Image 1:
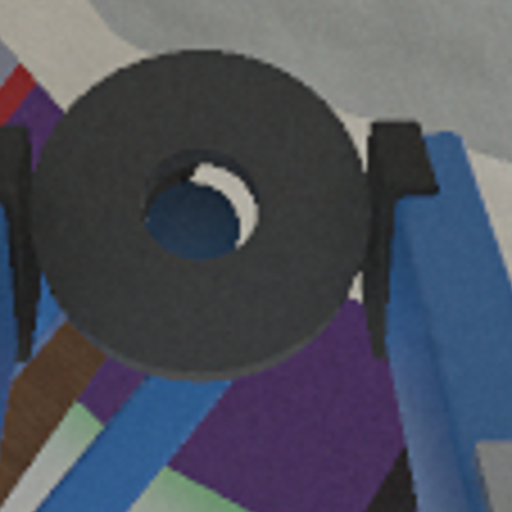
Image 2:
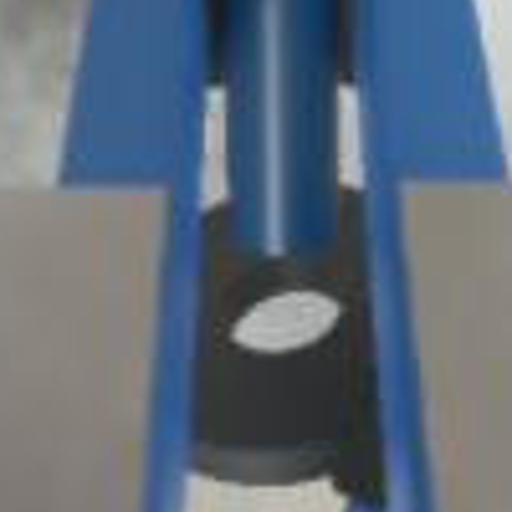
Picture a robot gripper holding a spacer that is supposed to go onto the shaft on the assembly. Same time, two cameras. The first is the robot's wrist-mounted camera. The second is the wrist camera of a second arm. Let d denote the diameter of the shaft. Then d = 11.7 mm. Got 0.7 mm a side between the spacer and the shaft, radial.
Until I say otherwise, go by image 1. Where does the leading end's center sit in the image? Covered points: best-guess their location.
[199, 218]
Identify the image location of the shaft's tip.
[193, 228]
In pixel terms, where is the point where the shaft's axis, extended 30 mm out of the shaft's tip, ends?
[214, 185]
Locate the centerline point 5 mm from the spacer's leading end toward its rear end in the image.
[199, 203]
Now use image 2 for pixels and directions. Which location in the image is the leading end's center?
[282, 303]
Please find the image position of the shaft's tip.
[283, 219]
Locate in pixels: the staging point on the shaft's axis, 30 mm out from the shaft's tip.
[286, 436]
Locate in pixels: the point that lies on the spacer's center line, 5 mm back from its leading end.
[290, 335]
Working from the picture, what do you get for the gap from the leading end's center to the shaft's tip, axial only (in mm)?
10.8
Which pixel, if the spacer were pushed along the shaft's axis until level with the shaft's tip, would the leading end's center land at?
[281, 221]
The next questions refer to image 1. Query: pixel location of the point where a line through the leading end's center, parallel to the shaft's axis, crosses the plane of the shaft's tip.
[193, 231]
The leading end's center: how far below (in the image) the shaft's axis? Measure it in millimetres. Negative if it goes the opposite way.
0.4
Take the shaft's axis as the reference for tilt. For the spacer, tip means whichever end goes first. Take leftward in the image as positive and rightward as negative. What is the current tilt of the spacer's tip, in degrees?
-5°
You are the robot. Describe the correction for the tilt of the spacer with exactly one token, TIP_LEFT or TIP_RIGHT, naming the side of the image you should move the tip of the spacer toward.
TIP_LEFT
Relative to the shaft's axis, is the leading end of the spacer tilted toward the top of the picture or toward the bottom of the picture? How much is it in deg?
10° down
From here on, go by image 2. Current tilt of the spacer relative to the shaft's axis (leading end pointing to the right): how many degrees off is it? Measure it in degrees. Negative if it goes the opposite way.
-10
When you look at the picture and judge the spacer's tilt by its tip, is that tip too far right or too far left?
The tip is too far left.
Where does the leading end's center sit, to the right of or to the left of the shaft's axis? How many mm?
0.3 mm left
